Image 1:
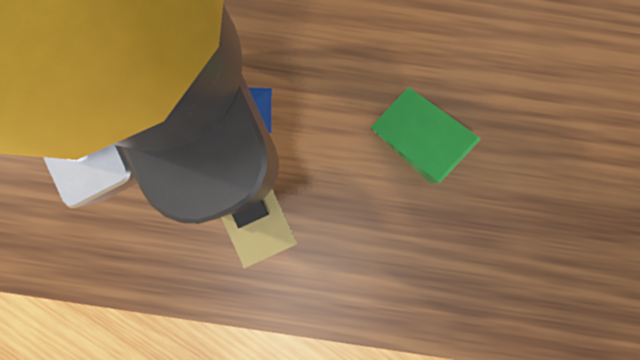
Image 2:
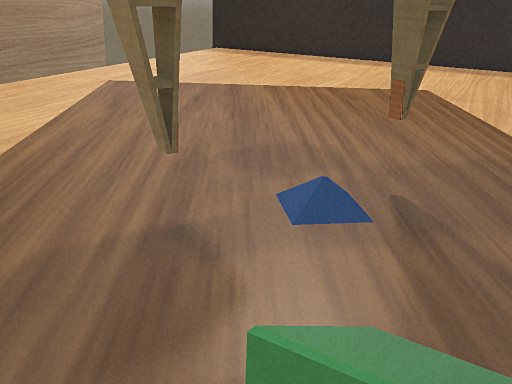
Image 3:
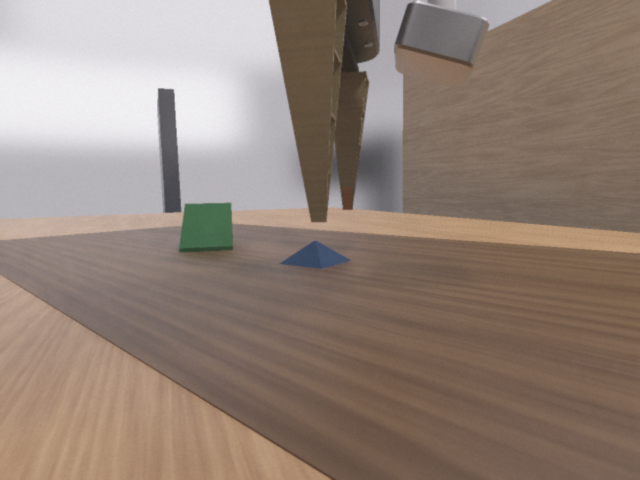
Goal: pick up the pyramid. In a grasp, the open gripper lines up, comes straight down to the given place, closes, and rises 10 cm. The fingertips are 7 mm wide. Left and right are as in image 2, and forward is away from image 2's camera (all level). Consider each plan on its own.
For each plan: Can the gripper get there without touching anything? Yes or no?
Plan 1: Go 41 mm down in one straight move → No
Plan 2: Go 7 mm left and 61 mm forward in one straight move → Yes
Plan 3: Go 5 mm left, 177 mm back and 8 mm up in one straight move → Yes
